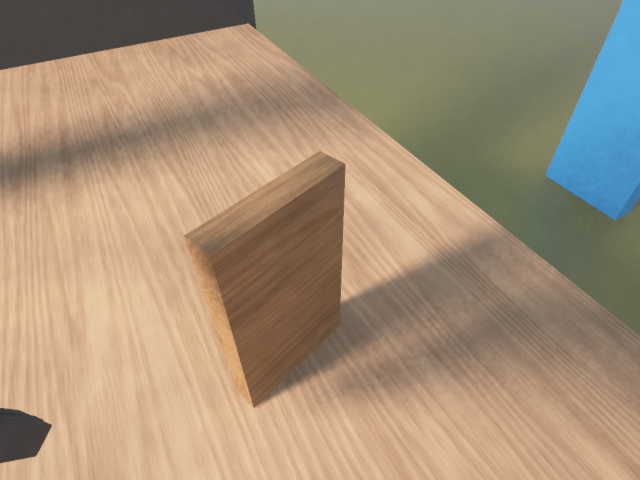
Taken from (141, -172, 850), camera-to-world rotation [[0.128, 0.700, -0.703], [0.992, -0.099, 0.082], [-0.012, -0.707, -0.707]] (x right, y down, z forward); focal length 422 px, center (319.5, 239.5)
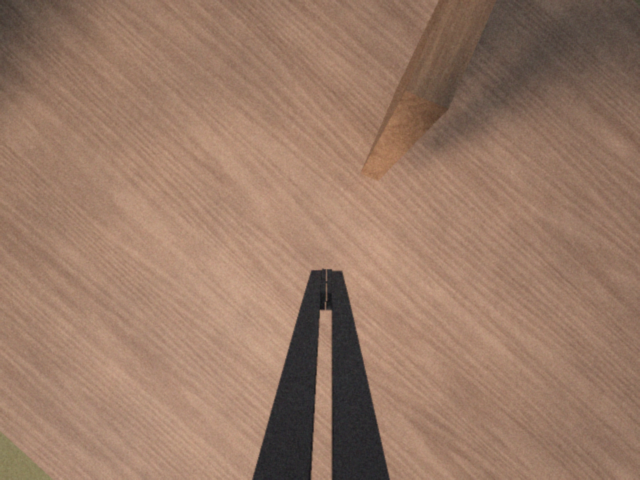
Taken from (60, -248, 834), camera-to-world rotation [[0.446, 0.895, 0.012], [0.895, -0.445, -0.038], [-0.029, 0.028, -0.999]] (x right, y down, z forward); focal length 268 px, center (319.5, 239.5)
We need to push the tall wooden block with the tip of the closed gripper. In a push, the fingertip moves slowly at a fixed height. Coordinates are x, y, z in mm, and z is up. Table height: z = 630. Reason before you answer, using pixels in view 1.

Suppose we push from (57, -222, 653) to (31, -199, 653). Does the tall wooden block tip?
Center of mass: (283, 292)
Path: (194, 426) to (242, 369)
The push is 23 mm up, and the edge of the base is 35 mm past the center of mass.
Tipping takes table friction over about 1.5, and most tables have less.
Answer: No
